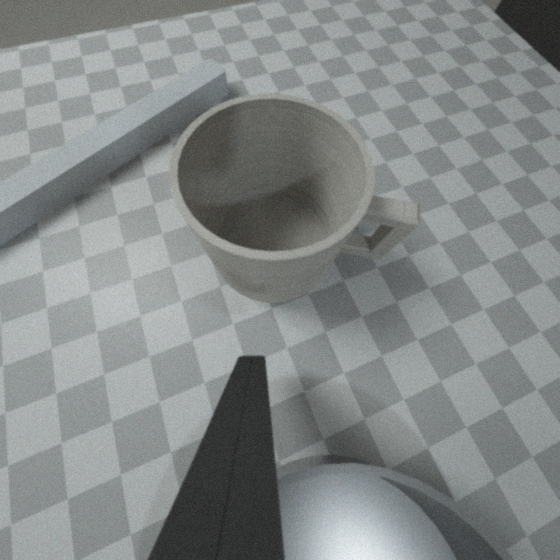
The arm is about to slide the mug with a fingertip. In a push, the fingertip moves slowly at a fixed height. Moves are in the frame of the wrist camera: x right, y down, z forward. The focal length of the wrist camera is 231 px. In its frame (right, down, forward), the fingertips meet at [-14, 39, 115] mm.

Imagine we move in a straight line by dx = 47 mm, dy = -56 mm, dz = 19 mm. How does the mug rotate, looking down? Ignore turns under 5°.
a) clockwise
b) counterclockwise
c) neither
b

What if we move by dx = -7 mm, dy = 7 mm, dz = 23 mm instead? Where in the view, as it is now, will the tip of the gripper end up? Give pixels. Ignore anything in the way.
[245, 357]

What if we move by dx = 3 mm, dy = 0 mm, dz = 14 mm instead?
[260, 350]

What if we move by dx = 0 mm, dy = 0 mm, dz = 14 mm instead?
[254, 350]
